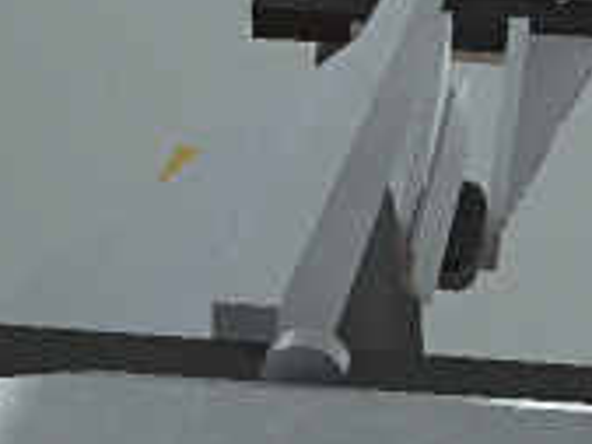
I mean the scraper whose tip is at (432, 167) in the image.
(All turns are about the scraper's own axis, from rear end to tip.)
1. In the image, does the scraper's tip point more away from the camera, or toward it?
toward

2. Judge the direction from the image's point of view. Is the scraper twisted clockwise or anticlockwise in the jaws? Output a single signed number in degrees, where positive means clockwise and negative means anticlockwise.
7
